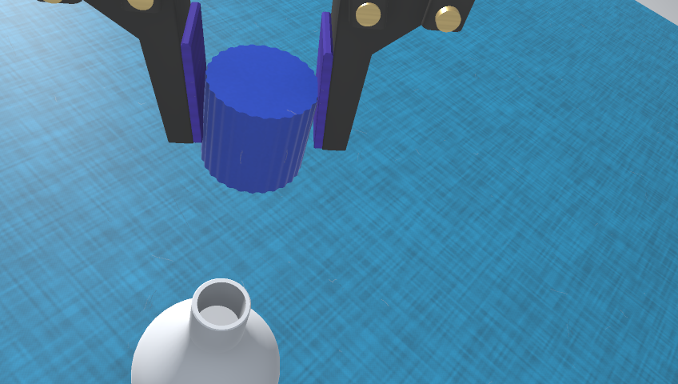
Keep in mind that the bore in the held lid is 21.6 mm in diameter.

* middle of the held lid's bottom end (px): (252, 155)
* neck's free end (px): (221, 303)
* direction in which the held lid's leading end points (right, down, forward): [-0.23, 0.63, 0.74]
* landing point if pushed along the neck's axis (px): (223, 290)
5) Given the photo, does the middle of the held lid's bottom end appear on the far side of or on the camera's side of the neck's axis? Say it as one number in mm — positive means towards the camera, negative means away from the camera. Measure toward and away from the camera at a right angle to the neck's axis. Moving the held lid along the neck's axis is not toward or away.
-4.8
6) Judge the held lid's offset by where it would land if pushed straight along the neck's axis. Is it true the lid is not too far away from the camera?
No
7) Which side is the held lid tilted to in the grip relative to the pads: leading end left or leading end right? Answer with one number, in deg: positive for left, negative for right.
7
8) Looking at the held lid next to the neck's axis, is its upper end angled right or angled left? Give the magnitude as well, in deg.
2° left
